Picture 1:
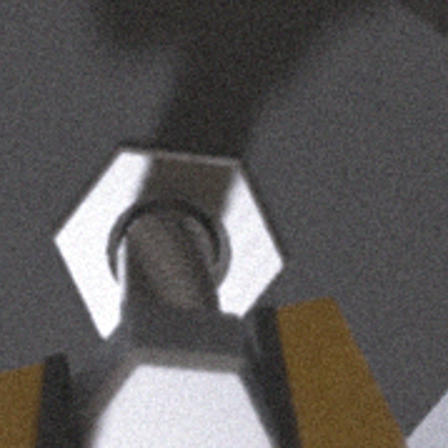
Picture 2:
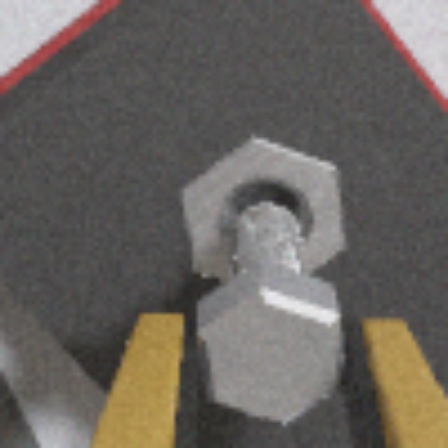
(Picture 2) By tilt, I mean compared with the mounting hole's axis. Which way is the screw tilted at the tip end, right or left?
Right

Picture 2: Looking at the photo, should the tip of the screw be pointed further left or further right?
It should be pointed further left.

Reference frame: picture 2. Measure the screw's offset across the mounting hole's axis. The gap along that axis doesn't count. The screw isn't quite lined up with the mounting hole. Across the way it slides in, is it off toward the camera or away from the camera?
away

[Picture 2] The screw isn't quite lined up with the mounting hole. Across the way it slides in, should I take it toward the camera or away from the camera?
toward
